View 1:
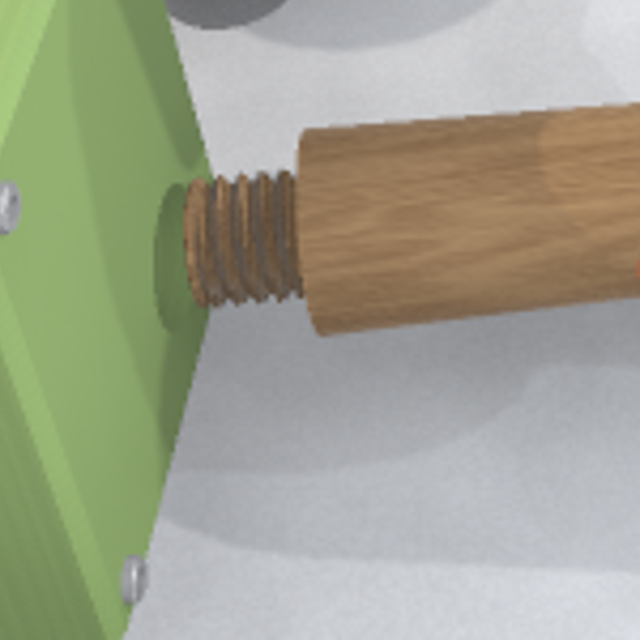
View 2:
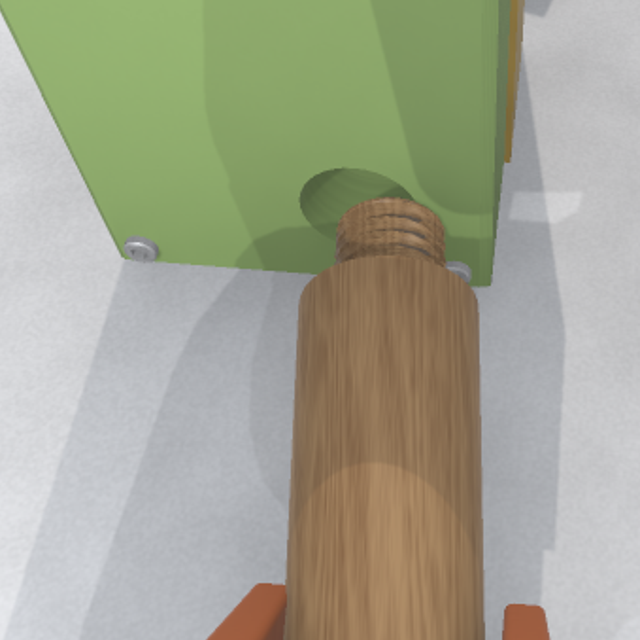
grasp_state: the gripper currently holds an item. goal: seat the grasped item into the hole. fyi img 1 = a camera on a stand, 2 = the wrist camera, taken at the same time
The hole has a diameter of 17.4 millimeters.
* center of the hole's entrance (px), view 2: (360, 210)
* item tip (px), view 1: (196, 243)

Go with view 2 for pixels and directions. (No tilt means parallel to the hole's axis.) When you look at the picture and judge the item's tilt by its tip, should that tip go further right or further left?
The tip should go further right.

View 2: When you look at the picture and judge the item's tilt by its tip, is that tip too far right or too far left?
The tip is too far left.
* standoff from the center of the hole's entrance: 0.11 cm
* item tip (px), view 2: (390, 230)
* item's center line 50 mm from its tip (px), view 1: (609, 202)
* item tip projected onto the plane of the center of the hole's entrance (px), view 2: (391, 225)
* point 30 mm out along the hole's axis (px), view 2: (322, 390)

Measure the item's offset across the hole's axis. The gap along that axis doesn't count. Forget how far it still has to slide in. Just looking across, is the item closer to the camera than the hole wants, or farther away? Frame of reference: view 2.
farther away
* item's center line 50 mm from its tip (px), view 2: (386, 560)
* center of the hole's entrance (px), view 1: (175, 257)
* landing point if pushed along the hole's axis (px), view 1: (187, 243)

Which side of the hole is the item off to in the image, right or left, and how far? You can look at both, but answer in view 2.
Right, 4.9 mm

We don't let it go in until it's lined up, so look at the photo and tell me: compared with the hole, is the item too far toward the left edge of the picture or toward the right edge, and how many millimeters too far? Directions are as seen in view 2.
Toward the right edge, 4.9 mm
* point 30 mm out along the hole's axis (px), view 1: (423, 256)

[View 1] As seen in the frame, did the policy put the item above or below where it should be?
Above

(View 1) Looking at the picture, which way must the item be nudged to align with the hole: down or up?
Down

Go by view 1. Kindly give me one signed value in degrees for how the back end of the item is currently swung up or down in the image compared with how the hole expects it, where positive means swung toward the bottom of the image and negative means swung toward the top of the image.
-5°

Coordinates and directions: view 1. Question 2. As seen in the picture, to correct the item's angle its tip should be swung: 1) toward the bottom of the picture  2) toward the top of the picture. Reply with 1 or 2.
2

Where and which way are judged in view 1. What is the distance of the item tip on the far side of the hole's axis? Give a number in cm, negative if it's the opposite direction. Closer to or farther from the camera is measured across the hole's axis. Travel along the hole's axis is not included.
+0.49

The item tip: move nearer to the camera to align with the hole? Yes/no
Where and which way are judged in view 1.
yes
